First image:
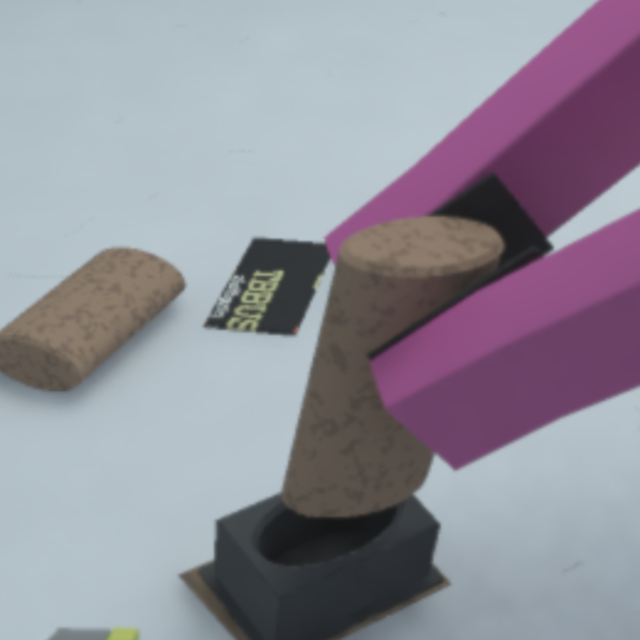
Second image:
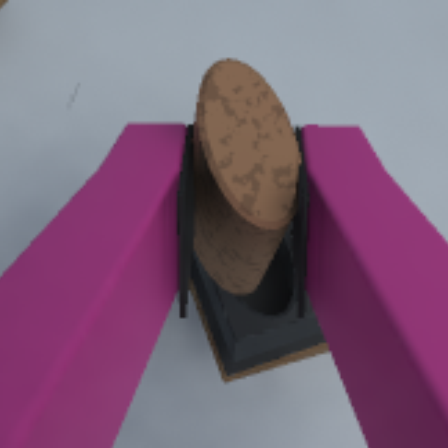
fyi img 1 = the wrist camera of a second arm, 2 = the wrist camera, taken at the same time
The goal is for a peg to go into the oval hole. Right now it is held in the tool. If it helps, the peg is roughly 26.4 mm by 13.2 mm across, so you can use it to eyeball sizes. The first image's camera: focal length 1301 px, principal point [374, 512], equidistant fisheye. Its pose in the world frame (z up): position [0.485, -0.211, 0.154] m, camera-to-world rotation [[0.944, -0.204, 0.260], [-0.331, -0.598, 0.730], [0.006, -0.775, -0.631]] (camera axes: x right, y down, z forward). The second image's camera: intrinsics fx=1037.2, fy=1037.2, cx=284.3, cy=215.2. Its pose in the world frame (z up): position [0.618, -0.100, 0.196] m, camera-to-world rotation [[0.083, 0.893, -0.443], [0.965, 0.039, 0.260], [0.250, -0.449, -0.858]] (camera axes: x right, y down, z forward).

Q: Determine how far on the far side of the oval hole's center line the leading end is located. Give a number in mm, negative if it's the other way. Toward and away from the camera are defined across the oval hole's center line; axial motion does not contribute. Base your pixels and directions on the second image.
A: -1.7
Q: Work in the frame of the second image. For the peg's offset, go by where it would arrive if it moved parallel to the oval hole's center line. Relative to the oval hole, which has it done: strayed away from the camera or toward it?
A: toward
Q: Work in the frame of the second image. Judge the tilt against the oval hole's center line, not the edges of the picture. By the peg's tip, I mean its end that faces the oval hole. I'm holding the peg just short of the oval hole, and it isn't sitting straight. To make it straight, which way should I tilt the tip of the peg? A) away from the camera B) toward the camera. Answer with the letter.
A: B
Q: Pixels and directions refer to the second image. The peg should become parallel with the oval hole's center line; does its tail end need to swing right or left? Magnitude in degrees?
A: left, 4 degrees
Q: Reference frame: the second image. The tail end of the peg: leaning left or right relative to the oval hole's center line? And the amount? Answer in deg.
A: right, 4 degrees
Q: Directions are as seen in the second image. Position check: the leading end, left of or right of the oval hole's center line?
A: left
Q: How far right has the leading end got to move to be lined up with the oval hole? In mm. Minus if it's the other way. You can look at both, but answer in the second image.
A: +6.0
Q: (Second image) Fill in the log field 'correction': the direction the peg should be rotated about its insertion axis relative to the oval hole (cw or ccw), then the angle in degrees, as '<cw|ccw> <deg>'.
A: ccw 2
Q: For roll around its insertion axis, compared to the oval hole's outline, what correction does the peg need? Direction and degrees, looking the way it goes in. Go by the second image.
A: Counterclockwise 2°
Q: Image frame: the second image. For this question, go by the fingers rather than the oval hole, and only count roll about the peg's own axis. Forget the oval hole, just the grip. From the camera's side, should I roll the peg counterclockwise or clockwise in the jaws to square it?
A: clockwise
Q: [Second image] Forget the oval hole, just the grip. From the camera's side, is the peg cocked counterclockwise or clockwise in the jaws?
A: counterclockwise
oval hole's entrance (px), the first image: [329, 520]
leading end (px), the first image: [355, 486]
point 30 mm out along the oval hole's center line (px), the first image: [348, 387]
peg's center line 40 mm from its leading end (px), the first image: [416, 271]
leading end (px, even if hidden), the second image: [224, 227]
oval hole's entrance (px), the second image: [253, 251]
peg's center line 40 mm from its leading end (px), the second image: [246, 152]
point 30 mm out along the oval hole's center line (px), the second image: [262, 185]
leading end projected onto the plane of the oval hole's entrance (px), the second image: [222, 256]
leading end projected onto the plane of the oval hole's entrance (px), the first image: [345, 547]
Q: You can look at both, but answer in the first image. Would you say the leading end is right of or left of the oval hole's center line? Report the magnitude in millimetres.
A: right, 3.2 mm
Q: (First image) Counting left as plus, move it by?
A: 3.2 mm
